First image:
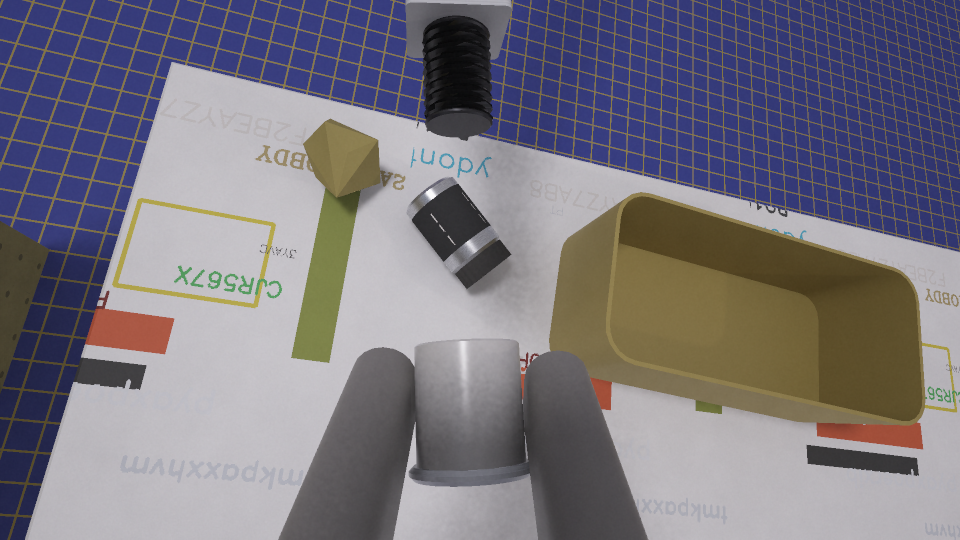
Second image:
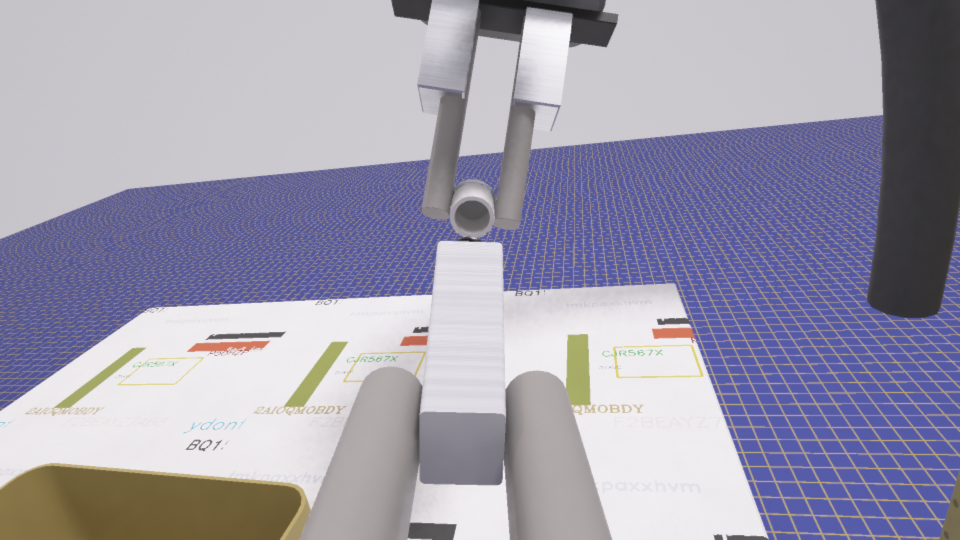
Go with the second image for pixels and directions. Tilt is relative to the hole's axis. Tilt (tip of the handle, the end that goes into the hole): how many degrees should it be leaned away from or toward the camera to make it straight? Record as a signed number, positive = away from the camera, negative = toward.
-6°
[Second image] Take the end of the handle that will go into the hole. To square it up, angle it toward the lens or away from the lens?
Toward the lens
